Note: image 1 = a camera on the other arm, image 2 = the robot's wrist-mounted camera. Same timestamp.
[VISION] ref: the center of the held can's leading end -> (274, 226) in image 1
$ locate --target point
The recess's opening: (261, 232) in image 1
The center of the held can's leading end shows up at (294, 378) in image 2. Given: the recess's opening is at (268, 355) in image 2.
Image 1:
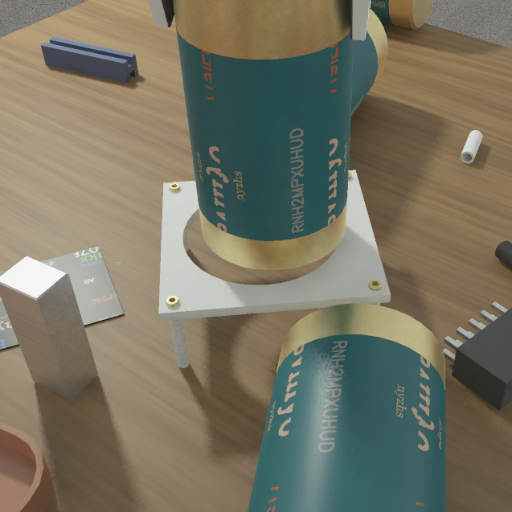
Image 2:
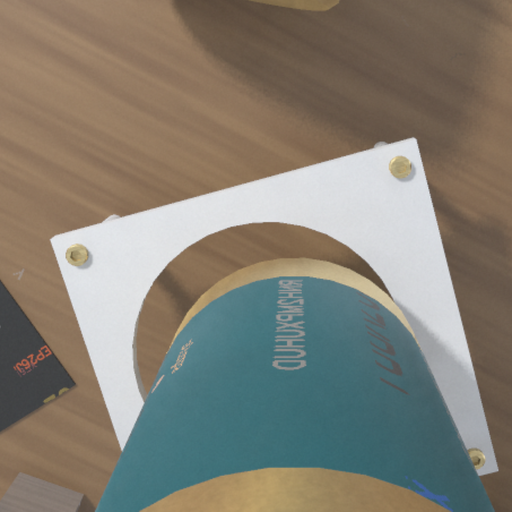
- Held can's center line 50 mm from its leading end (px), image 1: (269, 125)
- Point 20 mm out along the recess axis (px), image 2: (265, 390)
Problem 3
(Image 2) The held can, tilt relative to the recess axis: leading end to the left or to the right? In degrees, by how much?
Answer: 0°
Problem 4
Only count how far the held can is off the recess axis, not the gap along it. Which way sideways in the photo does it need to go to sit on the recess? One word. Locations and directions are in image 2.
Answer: left
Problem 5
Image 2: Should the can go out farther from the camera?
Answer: No
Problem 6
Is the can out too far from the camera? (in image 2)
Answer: Yes
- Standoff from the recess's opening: 6.7 mm
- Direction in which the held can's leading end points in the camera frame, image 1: [0.00, 0.72, 0.70]
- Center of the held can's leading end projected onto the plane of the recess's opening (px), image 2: (294, 367)
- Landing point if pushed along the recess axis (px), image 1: (274, 238)
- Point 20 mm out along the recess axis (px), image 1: (259, 195)
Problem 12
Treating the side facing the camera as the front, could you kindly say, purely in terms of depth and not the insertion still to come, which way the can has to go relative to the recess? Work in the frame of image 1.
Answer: Toward the back
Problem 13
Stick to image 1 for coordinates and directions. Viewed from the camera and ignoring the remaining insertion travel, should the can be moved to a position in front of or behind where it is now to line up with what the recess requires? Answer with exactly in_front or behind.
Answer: behind
